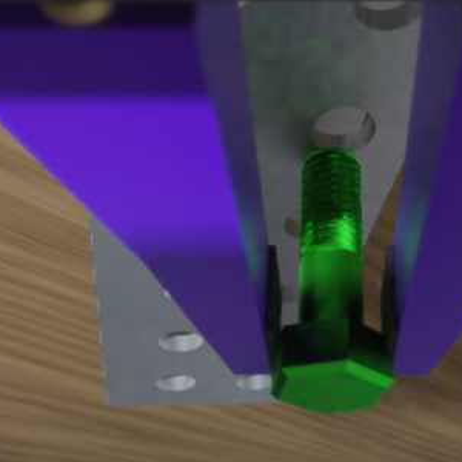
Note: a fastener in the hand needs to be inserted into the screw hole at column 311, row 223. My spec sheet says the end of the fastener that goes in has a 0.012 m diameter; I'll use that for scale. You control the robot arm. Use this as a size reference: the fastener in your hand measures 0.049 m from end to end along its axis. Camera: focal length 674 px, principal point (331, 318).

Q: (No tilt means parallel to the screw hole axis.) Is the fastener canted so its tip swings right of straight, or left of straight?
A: Right

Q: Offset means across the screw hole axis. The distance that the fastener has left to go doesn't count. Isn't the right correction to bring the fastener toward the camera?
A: No

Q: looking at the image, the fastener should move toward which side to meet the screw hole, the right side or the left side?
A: the left side

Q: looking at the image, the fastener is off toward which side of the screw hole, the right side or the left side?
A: the right side

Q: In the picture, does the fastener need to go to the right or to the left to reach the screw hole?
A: It needs to go to the left.
